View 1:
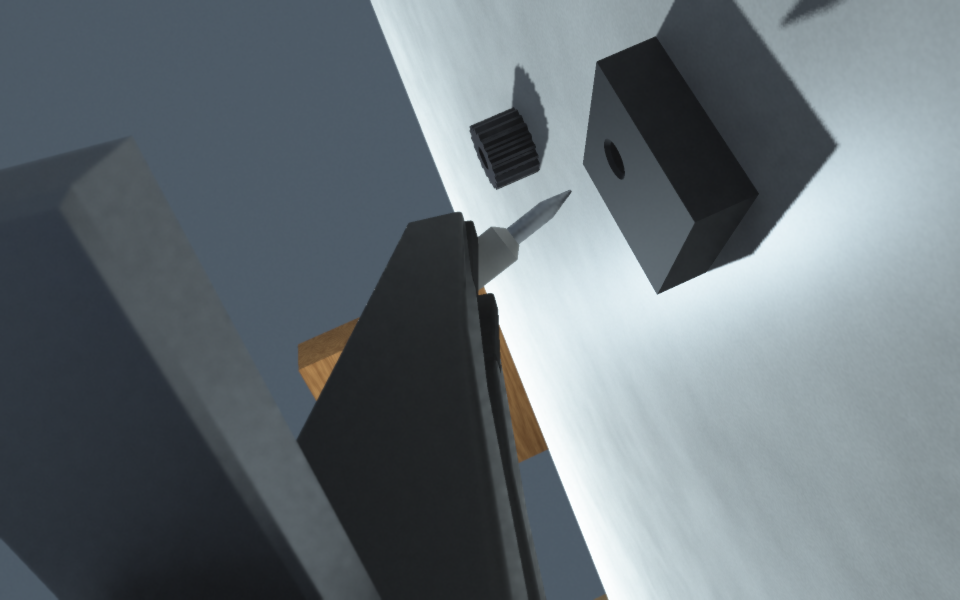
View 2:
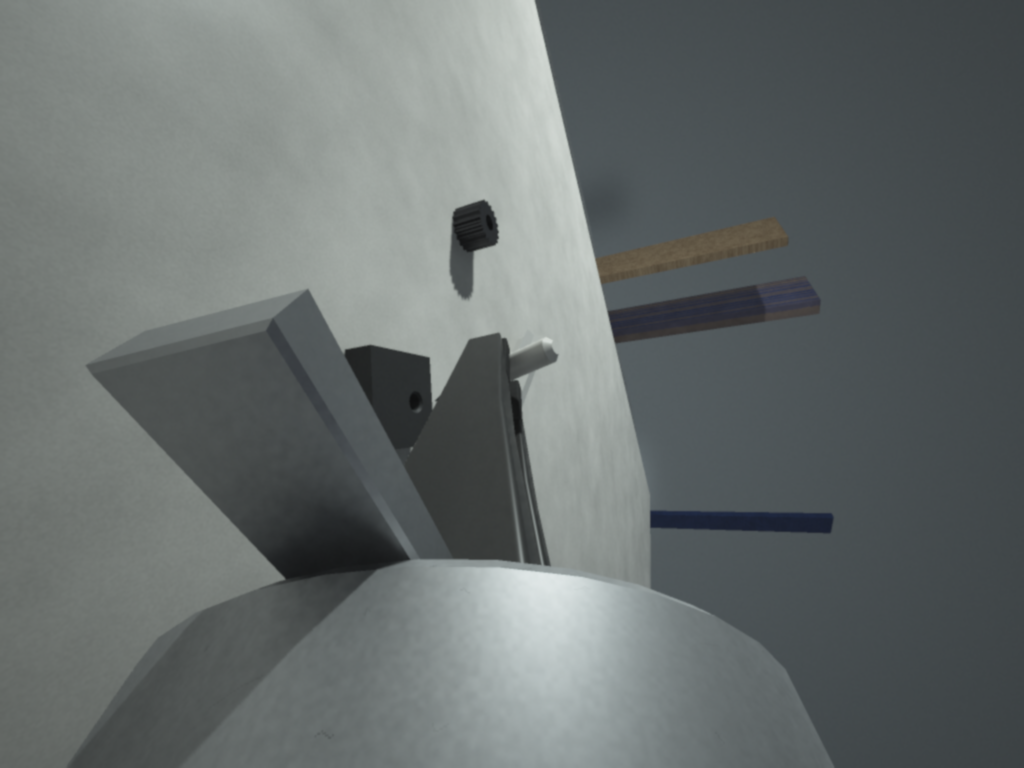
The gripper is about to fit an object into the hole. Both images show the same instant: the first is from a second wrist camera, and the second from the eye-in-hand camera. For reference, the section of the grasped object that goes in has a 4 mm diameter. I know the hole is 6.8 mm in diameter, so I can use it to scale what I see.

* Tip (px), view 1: [571, 190]
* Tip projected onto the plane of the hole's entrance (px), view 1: [620, 168]
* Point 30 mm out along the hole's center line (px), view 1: [475, 220]
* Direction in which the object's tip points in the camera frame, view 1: [0.78, -0.61, -0.08]
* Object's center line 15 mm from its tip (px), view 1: [509, 238]
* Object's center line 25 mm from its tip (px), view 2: [485, 378]
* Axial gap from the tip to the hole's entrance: 10.8 mm
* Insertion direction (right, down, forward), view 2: [-0.91, 0.11, 0.40]
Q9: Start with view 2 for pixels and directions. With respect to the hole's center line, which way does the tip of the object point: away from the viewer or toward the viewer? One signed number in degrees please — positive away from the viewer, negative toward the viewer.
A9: 10
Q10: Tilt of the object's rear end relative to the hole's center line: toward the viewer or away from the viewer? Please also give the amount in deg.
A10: Toward, 10°
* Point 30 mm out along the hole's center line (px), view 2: [483, 394]
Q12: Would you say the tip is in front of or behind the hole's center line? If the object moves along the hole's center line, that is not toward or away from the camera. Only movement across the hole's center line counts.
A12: In front
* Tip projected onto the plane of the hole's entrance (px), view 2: [411, 403]
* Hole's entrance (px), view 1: [614, 159]
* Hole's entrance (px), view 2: [416, 402]
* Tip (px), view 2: [435, 400]
